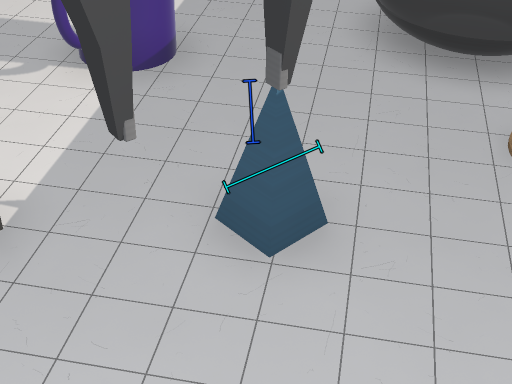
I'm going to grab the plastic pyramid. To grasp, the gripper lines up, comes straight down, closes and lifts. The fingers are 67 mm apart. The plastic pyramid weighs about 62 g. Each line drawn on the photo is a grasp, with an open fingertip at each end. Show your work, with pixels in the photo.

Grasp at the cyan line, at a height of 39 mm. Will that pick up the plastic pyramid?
Open fingertips: (226, 187) and (319, 146)
Way in: clear.
The fingers overlap it by 52 mm from their tips.
Width at the pads: 27 mm
Once gripped, the pads press on it about 15° from head-on.
Weight: about 62 g
Center of mass: (272, 187), 1 mm horizontally from the middle of where it's gripped
The pads can hold that.
Answer: Yes
